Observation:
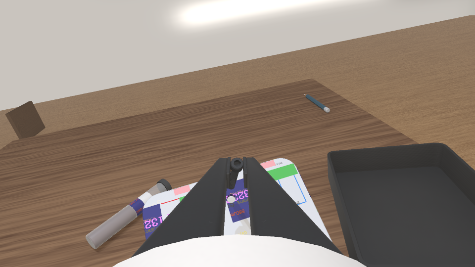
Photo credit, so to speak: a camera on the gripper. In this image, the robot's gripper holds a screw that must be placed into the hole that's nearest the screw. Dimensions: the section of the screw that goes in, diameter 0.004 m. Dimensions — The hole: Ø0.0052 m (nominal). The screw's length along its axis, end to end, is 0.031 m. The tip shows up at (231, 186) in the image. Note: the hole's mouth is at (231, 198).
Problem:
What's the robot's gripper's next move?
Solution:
Tilt the screw's rear end 6 degrees left, pivoting on its tip. Shift the screw 2.5 mm closer to the camera. Then push it straight in.
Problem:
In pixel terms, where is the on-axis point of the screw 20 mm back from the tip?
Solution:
(234, 172)
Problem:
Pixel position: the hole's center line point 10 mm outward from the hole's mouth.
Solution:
(230, 192)
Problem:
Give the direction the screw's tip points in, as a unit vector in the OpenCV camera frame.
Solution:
[-0.11, 0.51, 0.85]
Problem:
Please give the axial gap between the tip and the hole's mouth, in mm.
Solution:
12.9
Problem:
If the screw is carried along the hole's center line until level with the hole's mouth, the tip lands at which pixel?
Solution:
(231, 194)
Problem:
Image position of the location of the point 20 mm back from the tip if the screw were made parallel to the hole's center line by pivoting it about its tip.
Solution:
(230, 171)
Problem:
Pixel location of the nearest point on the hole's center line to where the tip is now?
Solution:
(230, 190)
